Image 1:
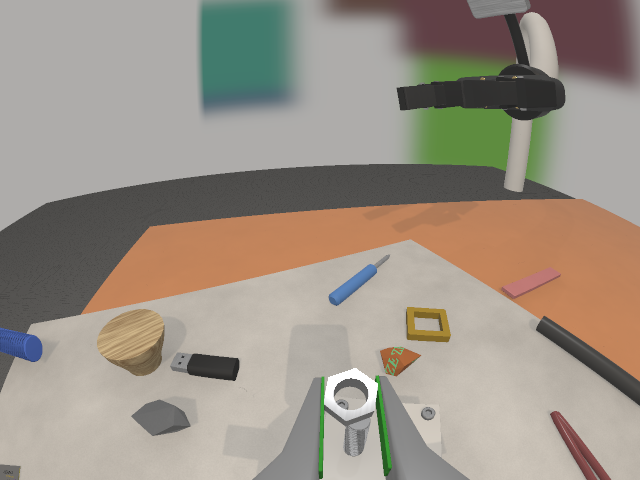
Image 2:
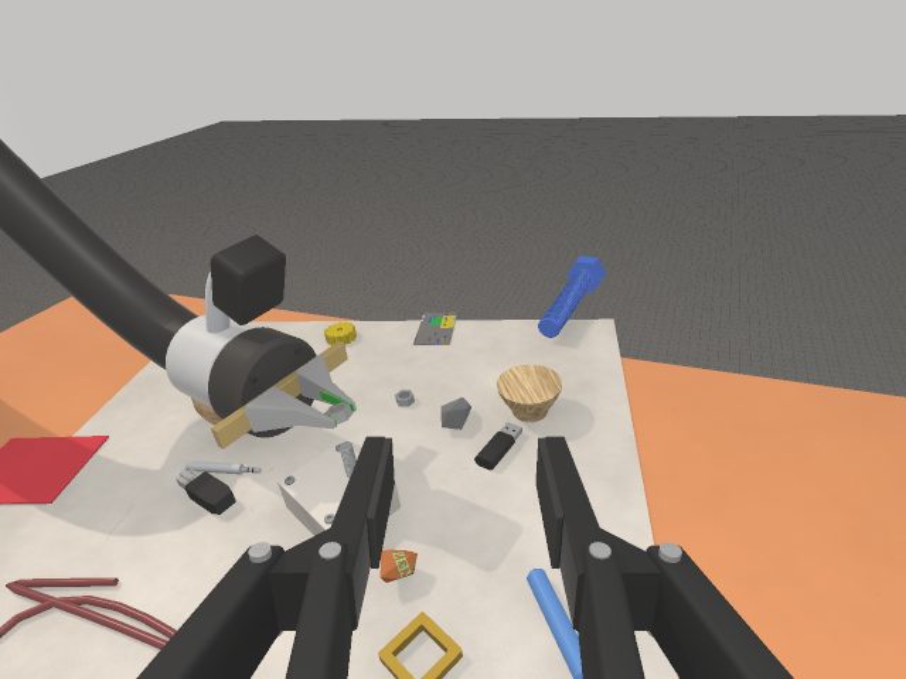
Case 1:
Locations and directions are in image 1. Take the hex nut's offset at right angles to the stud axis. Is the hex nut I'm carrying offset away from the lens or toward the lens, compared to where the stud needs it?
It's offset toward the lens.
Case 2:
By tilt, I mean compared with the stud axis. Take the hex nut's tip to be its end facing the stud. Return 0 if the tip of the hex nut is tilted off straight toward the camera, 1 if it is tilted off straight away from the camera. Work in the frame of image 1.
1
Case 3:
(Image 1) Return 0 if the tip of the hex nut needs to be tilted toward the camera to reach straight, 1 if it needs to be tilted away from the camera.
0
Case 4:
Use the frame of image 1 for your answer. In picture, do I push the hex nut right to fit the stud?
Yes
